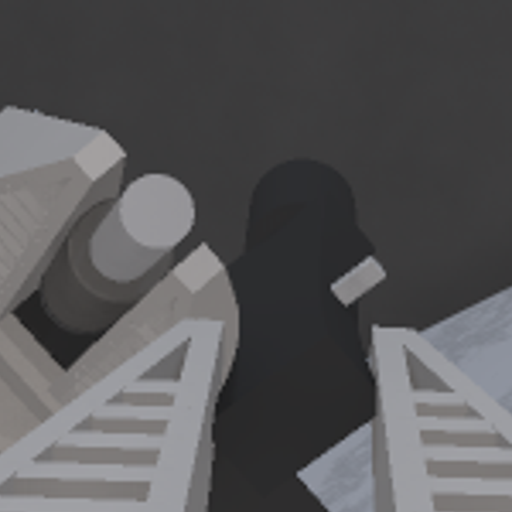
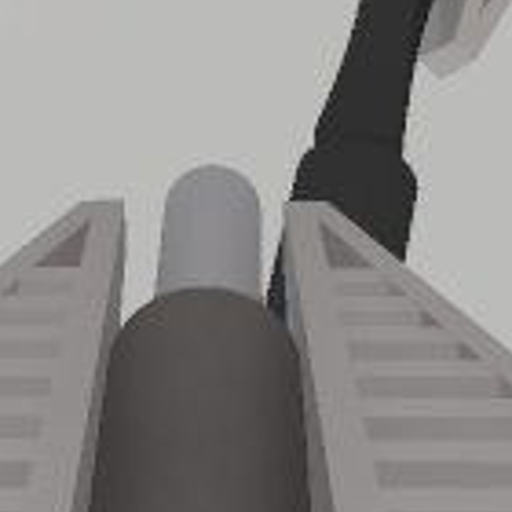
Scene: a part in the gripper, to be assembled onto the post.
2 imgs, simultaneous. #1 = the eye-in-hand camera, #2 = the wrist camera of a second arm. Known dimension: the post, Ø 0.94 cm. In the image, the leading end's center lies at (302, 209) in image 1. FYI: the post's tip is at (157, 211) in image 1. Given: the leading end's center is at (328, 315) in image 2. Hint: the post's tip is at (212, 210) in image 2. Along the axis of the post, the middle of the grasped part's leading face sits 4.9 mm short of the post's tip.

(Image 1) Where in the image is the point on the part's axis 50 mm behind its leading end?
(297, 354)

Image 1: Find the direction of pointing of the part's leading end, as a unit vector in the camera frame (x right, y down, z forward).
[-0.01, -0.40, 0.92]

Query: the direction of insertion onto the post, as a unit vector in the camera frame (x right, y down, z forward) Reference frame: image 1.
[-0.24, 0.05, 0.97]

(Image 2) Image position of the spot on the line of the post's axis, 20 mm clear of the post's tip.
(215, 144)

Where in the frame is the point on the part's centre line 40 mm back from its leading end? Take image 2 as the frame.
(383, 53)

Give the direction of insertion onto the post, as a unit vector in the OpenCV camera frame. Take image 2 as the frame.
[0.00, 0.38, -0.93]

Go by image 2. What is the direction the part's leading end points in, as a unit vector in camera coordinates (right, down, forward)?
[-0.19, 0.74, -0.64]

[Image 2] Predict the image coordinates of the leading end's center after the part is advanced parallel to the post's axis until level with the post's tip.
(330, 335)

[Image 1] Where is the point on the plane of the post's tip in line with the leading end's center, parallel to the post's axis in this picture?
(294, 215)

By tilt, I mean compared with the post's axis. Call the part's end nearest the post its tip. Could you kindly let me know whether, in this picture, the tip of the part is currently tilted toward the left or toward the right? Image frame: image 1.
The tip is tilted toward the right.

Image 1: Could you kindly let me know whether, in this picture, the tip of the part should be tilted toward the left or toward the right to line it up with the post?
The tip should be tilted toward the left.

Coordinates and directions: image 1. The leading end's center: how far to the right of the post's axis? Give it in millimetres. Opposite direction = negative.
17.9

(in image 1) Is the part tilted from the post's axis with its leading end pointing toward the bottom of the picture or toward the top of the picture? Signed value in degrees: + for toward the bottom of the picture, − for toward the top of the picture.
-26
